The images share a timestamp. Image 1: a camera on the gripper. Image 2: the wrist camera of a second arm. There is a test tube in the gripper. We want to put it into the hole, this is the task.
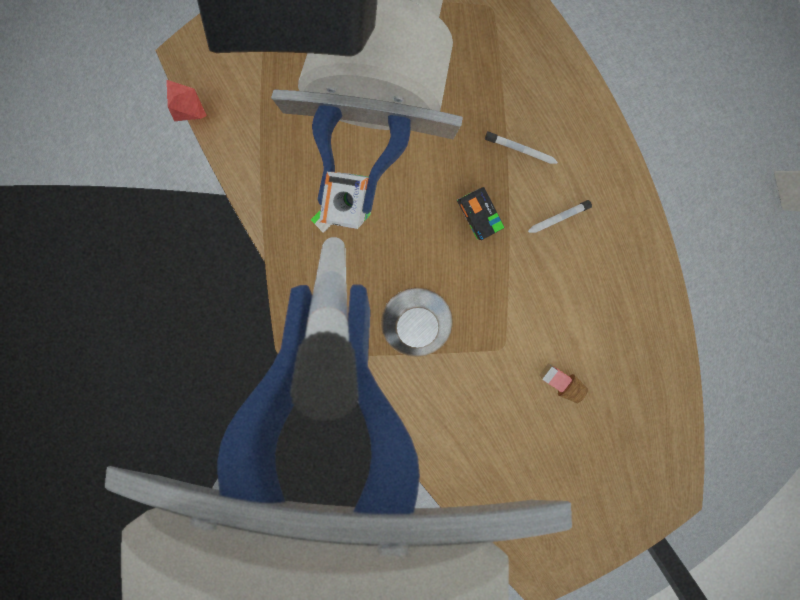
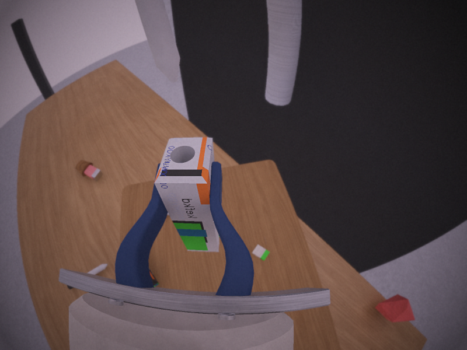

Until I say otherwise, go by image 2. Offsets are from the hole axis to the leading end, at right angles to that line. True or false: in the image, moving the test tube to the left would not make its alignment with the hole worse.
True
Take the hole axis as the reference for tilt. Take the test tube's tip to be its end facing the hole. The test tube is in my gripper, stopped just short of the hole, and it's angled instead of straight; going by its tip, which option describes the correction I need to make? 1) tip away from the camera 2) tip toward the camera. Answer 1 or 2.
1
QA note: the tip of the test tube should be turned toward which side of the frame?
Left
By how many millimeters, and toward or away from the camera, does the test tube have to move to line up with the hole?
15.9 mm toward the camera.
